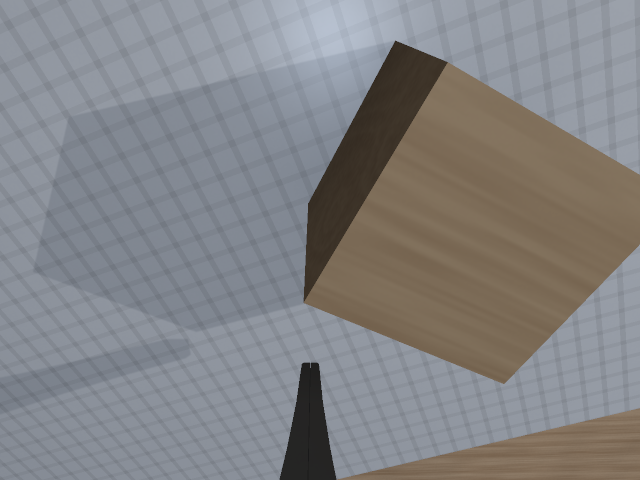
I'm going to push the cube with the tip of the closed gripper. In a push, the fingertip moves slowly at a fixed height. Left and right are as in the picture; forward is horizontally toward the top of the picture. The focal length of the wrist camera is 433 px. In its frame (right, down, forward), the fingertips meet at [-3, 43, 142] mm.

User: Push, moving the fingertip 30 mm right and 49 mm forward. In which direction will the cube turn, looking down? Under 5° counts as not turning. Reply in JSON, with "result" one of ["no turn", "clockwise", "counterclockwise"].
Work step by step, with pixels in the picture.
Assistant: The push goes from [310, 371] to [419, 239].
In the picture, it goes mostly up.
The center of mass is at [446, 202].
The push's line passes through the center of mass.
Pushing up, through the center of mass, slides it with almost no turn.
Answer: {"result": "no turn"}

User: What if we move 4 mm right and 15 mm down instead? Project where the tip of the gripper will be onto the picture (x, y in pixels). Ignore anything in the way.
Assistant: [322, 340]
